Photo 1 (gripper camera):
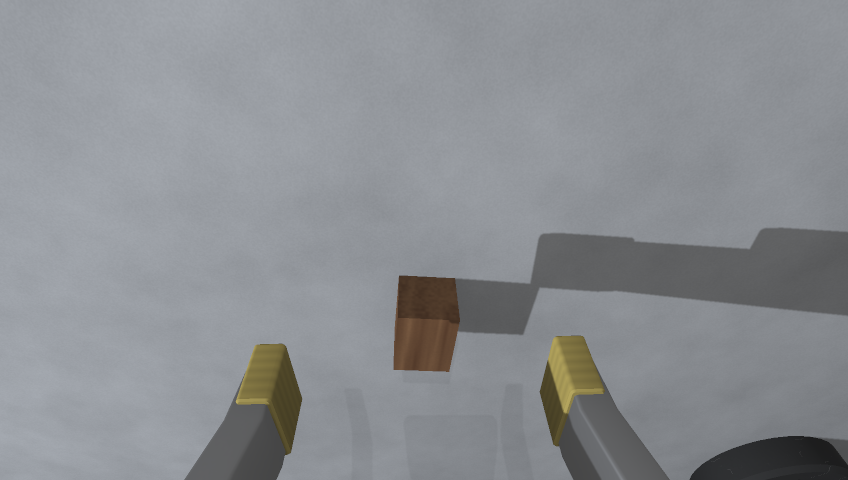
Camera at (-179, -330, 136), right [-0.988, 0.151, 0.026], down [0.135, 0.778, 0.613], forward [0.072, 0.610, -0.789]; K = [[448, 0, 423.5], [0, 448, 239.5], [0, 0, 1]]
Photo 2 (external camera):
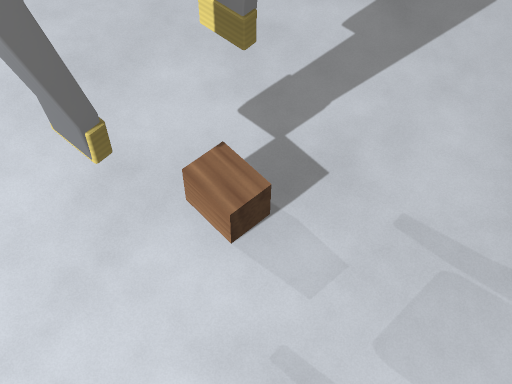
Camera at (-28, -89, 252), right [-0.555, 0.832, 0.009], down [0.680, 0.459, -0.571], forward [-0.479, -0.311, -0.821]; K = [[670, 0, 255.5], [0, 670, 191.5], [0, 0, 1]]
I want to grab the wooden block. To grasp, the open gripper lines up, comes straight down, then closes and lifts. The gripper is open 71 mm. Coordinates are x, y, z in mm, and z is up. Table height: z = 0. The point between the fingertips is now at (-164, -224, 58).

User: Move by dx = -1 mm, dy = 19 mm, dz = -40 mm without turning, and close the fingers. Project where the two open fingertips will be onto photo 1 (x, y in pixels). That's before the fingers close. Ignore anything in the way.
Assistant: (334, 312) and (521, 307)

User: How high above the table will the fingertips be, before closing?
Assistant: 18 mm

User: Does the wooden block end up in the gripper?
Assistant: Yes

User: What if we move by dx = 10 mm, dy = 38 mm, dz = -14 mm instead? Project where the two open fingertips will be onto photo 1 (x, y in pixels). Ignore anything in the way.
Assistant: (309, 407) and (505, 401)

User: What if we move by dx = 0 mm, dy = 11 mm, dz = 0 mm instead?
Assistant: (307, 395) and (544, 388)
